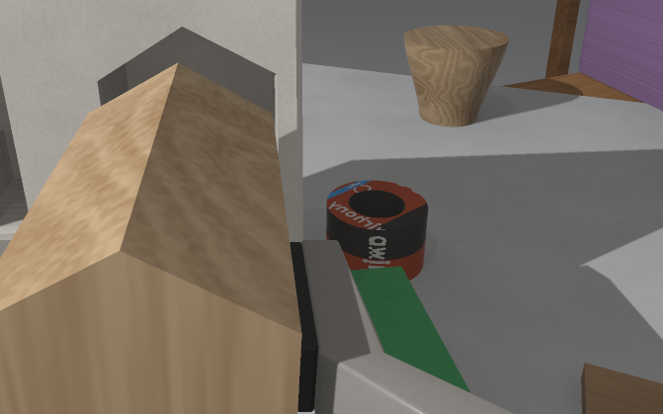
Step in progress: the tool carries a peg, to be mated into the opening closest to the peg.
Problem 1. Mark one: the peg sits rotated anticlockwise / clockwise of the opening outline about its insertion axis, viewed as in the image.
clockwise

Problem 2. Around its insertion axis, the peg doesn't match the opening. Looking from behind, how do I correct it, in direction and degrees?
Counter-clockwise by 3°

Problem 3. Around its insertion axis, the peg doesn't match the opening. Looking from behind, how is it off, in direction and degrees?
Clockwise by 3°

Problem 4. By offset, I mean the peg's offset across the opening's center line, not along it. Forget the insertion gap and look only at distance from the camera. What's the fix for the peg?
Move it toward the camera.

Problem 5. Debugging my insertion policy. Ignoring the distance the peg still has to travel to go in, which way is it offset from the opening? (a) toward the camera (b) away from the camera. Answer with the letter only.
b
